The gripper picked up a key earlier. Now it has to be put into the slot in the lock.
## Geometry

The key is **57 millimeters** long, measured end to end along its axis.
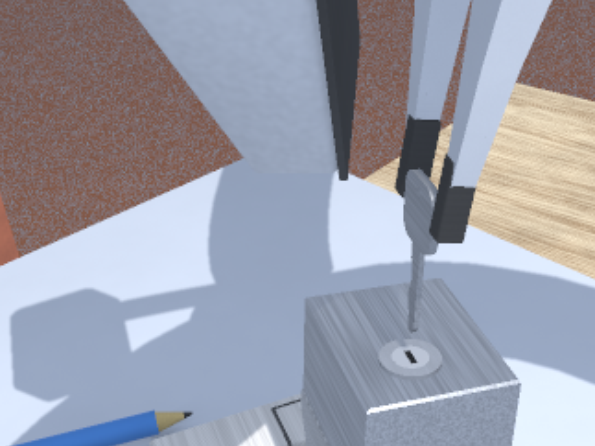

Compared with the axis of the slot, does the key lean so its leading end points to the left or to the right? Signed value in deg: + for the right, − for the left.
0
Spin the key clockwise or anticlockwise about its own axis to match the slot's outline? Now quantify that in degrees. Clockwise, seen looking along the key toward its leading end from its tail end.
Can't tell exactly from this view: somewhere between 14° clockwise and 22° anticlockwise. A closer look or another angle would help.
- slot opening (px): (410, 356)
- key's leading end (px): (411, 330)
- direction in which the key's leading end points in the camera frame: [-0.09, 0.87, 0.48]
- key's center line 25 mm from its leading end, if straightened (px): (417, 266)
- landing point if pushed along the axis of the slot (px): (410, 351)
